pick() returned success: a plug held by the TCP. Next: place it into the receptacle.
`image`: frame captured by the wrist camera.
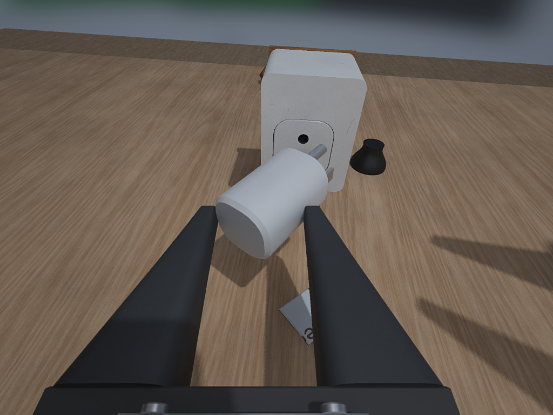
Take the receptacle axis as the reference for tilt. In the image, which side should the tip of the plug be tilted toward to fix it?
Left

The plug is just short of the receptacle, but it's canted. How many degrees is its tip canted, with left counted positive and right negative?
-34°

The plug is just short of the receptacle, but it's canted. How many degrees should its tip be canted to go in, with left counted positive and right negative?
+34°

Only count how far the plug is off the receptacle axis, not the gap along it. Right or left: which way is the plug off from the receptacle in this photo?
It's off to the right.
